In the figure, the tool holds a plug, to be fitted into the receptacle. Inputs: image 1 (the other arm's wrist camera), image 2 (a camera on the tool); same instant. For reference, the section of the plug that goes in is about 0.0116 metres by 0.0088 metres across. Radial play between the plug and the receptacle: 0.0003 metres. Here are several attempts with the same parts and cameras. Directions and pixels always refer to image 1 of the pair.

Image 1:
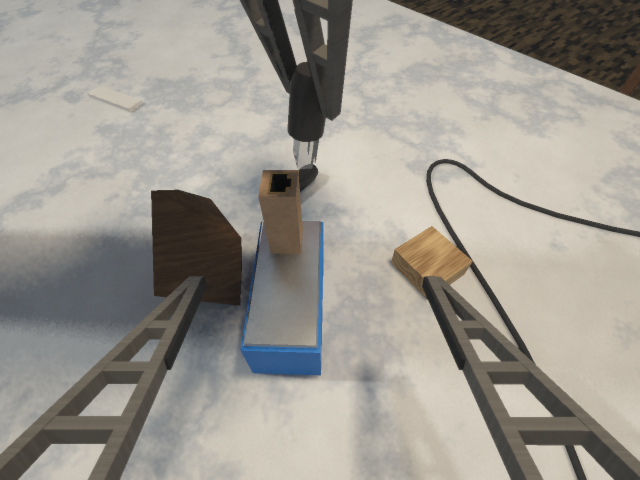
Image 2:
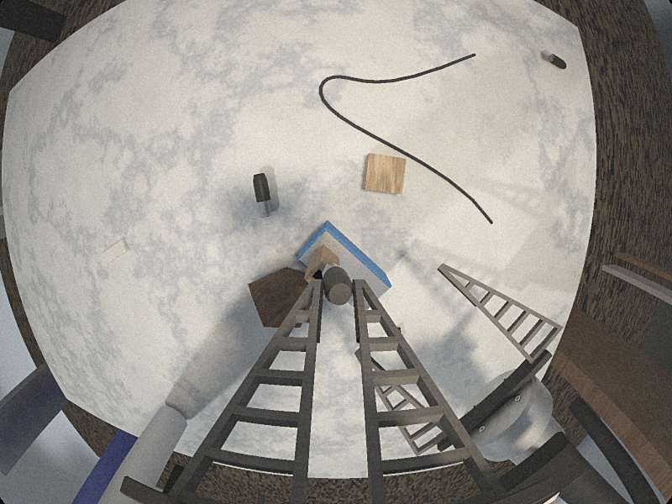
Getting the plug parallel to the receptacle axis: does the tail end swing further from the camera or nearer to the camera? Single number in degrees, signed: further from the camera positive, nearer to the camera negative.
+1
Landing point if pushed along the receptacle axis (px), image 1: (303, 181)
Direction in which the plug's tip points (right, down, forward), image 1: [-0.10, 0.59, 0.80]
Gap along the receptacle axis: 13.3 mm

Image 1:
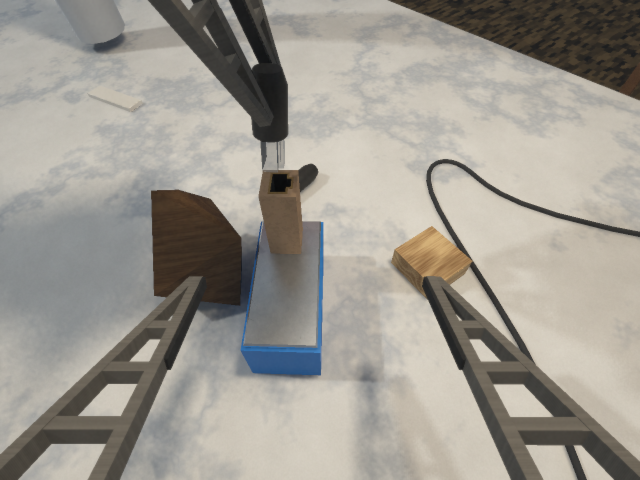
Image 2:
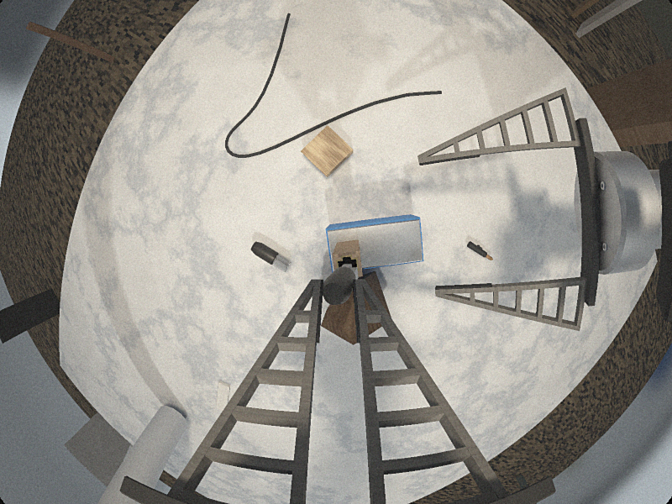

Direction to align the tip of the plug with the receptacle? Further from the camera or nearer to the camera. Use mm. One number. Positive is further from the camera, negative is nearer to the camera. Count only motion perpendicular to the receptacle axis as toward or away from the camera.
+0.2

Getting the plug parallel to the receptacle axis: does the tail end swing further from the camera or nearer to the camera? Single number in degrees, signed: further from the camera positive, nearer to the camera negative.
-7
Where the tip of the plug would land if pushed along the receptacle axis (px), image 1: (274, 183)
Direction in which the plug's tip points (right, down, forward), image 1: [-0.04, 0.70, 0.71]
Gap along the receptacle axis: 11.6 mm

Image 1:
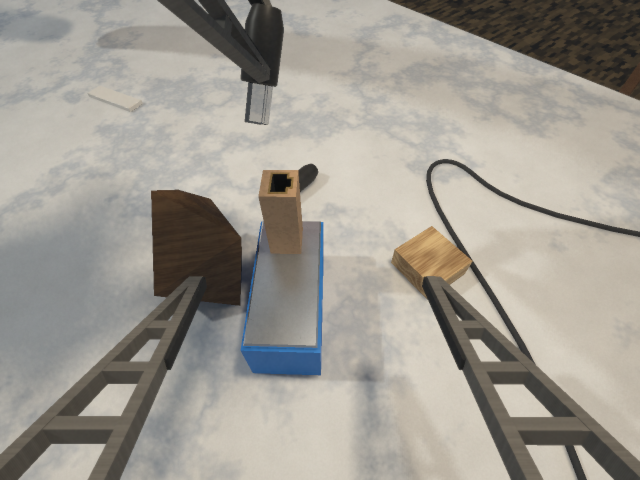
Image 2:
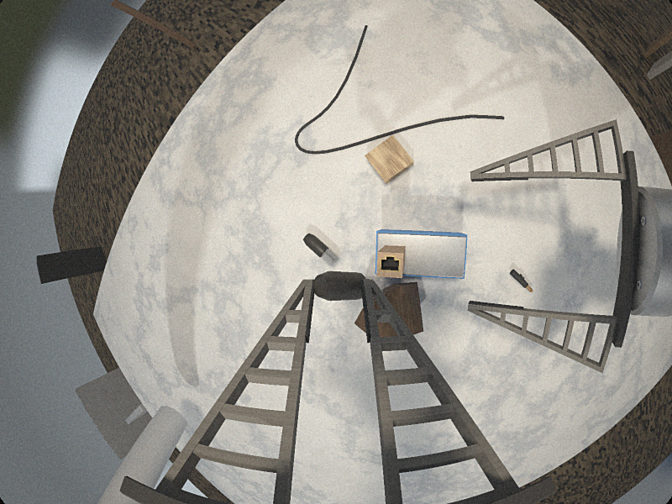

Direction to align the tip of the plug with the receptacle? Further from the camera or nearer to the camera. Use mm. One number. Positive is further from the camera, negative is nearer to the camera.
-6.7

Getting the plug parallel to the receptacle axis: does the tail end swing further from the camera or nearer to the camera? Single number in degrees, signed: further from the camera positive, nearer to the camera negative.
-30
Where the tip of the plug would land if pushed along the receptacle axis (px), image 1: (264, 175)
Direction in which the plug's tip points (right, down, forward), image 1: [-0.16, 0.92, 0.36]
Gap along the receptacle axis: 29.4 mm
